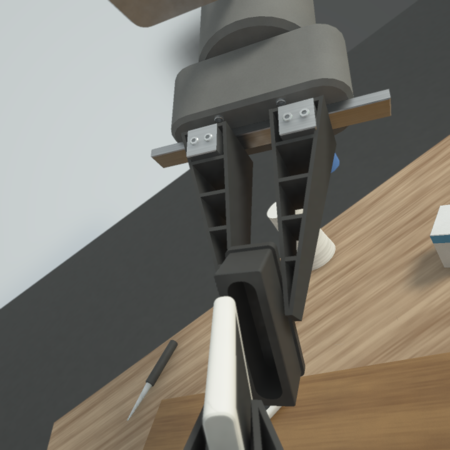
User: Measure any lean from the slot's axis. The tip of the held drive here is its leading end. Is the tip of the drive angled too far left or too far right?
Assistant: Too far left

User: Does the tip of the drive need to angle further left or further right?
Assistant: Further right

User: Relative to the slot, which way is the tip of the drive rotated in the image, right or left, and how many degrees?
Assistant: Left, 15 degrees

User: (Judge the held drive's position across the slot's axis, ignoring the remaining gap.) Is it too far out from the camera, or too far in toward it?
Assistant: Too far out from the camera, 4 mm.

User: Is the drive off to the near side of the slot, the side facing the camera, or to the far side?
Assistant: far

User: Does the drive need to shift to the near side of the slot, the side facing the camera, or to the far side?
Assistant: near

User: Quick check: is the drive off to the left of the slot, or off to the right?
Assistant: It's off to the left.

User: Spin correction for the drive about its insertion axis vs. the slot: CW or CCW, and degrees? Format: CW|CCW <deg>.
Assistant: CCW 6

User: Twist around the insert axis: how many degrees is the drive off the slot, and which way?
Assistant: 6°, clockwise

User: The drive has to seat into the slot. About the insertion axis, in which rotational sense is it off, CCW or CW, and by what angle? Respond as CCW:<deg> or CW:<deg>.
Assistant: CW:6

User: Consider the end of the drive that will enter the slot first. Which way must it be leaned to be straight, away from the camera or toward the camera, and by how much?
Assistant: Toward the camera, 6°

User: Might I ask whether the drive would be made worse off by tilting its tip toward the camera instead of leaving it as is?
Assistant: No

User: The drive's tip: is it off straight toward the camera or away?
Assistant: Away, by 6°.

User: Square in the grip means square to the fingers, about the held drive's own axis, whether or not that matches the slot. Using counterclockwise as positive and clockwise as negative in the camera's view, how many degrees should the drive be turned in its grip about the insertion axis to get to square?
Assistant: -9°

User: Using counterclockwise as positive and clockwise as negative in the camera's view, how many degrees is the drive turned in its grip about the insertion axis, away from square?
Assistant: +9°

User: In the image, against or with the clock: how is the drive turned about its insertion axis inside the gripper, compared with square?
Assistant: against the clock
